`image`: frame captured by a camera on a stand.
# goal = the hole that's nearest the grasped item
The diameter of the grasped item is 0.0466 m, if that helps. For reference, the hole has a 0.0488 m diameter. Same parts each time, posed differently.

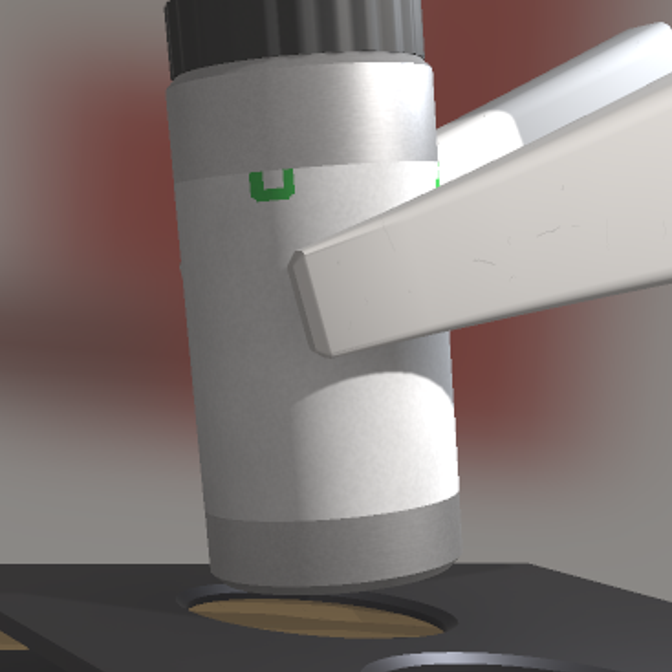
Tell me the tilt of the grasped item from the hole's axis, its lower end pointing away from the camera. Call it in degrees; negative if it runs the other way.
3
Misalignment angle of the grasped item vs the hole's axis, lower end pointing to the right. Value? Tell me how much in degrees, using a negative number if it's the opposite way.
9
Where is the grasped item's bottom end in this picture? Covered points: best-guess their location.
(337, 568)
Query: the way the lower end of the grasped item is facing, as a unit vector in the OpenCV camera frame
[0.08, 0.98, 0.19]

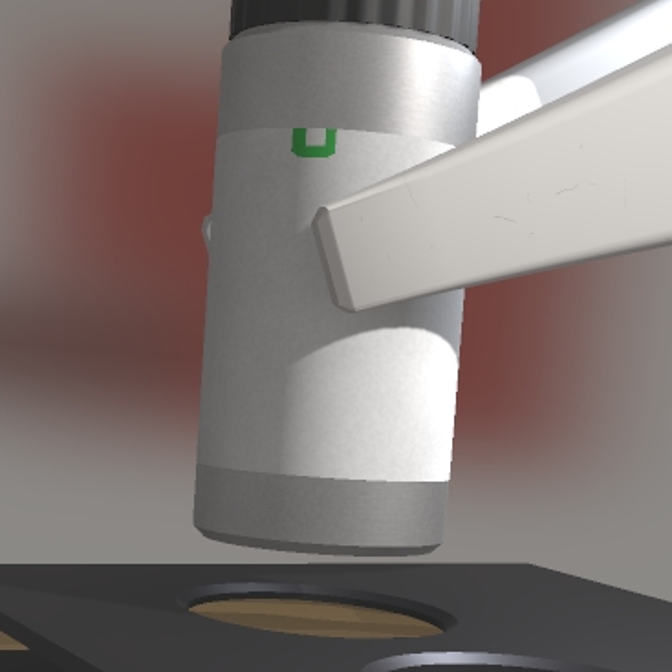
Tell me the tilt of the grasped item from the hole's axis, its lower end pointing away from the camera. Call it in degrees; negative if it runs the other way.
-2
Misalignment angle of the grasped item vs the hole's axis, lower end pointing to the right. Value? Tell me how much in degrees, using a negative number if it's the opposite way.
1
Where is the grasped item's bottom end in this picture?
(317, 541)
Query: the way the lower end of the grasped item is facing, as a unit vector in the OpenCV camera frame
[-0.07, 0.99, 0.11]

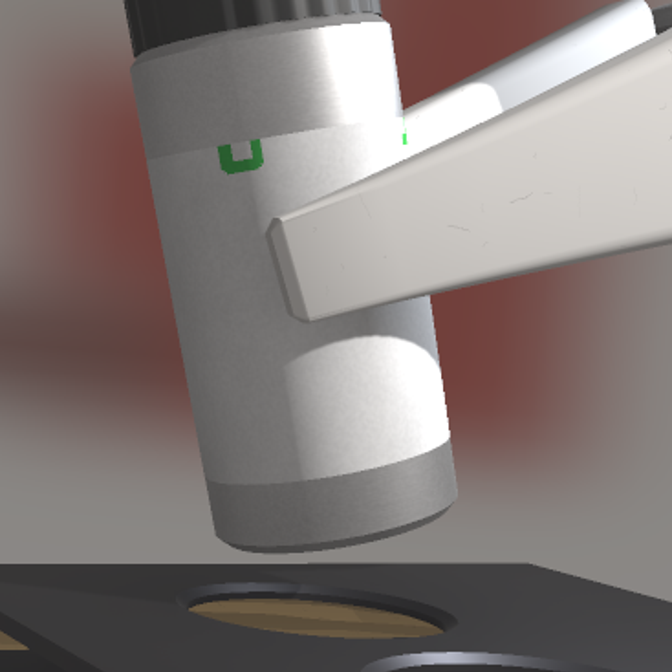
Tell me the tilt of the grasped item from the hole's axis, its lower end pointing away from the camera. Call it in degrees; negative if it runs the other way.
6
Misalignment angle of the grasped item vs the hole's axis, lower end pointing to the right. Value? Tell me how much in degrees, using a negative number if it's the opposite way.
14
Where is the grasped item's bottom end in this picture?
(337, 521)
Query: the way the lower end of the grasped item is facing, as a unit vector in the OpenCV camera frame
[0.16, 0.96, 0.24]
